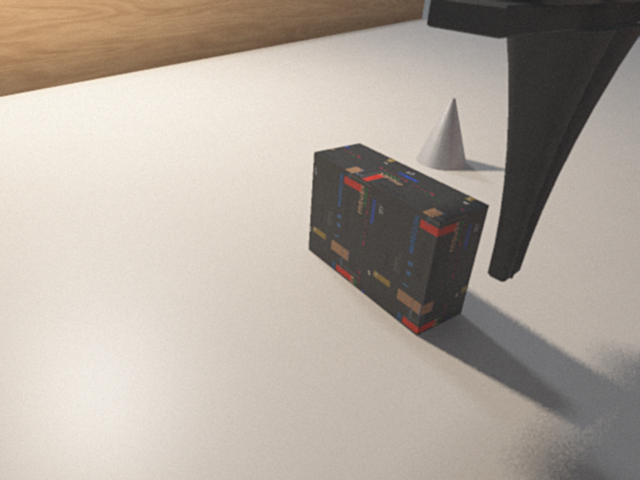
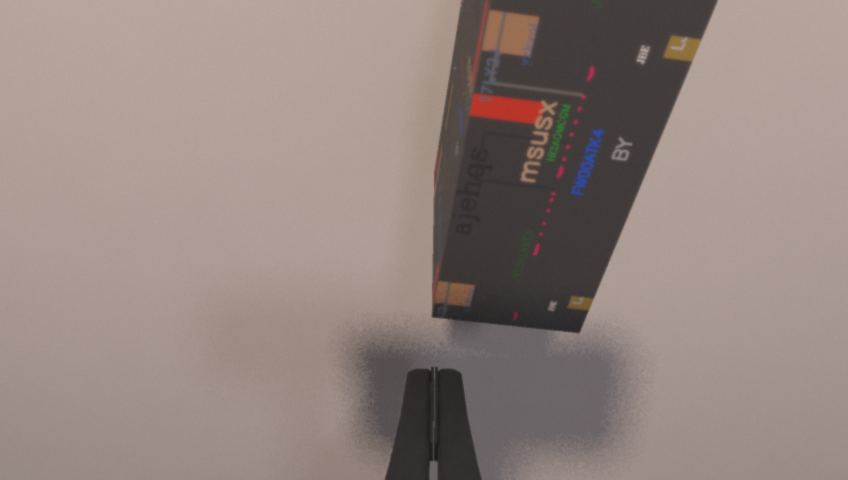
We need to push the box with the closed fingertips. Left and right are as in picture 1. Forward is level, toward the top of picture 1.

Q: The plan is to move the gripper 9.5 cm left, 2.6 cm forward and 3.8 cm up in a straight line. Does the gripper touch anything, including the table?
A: No.
